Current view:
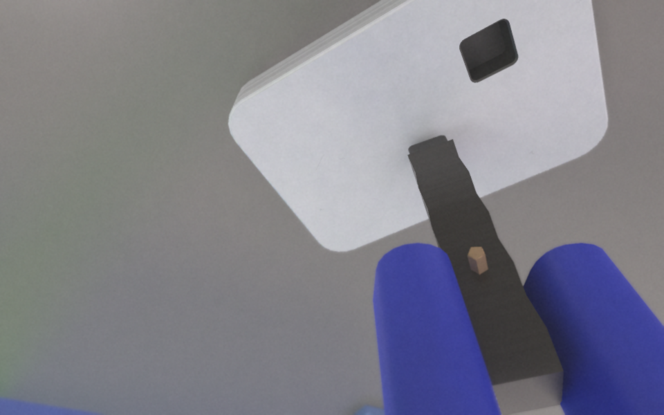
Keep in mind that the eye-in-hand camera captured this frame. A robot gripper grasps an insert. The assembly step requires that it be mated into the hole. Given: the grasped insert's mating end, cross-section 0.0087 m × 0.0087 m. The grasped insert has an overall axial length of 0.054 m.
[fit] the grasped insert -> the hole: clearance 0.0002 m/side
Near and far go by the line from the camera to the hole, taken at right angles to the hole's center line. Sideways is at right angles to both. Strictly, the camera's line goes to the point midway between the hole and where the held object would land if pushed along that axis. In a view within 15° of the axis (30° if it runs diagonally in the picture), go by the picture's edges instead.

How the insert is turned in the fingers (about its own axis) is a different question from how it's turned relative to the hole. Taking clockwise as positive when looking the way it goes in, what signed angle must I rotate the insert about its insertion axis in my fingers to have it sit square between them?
22°
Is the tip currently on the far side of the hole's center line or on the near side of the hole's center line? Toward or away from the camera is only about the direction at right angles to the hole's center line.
Far side
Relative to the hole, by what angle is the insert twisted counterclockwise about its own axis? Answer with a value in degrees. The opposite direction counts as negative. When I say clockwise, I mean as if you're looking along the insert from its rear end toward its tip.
-8
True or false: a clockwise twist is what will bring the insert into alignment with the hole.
False
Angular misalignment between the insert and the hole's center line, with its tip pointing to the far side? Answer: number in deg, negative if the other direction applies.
-6
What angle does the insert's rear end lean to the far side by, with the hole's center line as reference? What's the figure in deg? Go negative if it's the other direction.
6
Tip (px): (429, 153)
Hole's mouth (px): (489, 52)
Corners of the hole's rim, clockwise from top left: (459, 43), (506, 18), (517, 60), (473, 83)
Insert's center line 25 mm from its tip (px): (461, 233)
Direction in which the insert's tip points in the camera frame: [-0.06, -0.70, 0.72]
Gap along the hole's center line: 1.5 mm
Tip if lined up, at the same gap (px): (491, 54)
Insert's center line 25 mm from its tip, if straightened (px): (457, 224)
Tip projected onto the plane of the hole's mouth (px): (428, 150)
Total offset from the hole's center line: 24.2 mm
